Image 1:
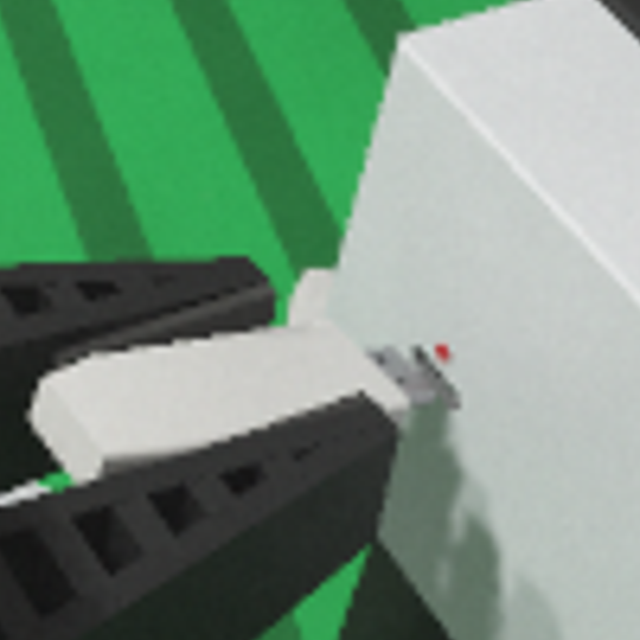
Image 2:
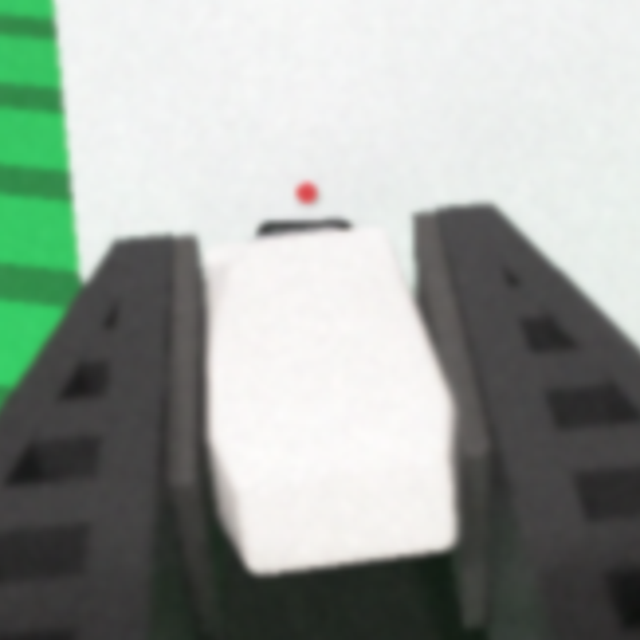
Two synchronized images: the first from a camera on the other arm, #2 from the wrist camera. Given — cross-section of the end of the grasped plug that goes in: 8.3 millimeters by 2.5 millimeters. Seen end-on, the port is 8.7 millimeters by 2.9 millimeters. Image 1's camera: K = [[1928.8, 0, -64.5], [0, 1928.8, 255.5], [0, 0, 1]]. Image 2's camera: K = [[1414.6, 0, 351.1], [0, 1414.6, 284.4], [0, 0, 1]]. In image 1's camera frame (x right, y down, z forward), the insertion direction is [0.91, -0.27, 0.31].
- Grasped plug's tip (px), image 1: [410, 374]
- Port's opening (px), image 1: [435, 378]
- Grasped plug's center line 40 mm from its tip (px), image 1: [98, 431]
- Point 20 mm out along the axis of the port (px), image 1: [273, 435]
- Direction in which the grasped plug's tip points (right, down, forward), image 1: [0.87, -0.10, 0.49]
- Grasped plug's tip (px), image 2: [294, 245]
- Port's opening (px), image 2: [305, 233]
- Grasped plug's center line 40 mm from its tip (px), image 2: [341, 483]
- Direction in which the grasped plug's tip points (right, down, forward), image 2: [-0.11, -0.37, 0.92]
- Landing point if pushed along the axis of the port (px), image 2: [292, 228]
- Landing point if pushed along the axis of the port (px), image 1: [430, 367]

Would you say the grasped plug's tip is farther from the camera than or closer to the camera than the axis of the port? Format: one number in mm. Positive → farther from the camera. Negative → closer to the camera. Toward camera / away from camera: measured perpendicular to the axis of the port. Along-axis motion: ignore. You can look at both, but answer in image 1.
0.1

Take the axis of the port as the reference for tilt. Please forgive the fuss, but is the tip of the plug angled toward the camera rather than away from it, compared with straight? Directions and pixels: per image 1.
No

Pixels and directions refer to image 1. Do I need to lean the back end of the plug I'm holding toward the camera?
No.

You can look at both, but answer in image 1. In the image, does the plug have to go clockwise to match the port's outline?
Yes.

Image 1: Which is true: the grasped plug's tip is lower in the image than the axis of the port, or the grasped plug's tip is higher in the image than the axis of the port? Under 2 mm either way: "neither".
neither

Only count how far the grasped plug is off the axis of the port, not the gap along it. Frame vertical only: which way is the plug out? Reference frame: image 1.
Toward the top
